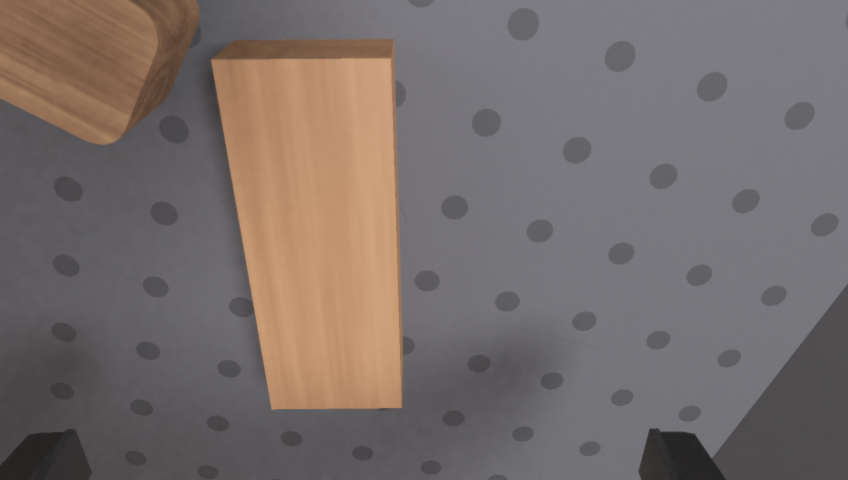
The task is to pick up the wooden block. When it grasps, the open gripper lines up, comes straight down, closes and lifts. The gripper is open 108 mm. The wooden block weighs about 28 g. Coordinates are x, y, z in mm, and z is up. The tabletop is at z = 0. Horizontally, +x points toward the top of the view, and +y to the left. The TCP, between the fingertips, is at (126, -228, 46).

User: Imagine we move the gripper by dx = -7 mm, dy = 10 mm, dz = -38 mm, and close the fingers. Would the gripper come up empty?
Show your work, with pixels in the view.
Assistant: Open fingertips: (125, 349) and (551, 349)
Their height above the table: 7 mm
Way in: clear.
The fingers overlap it by 9 mm from their tips.
Width at the pads: 32 mm
Once gripped, the pads press on it head-on.
Weight: about 28 g
Center of mass: (326, 242), 32 mm horizontally from the middle of where it's gripped
The pads can hold that.
Answer: No
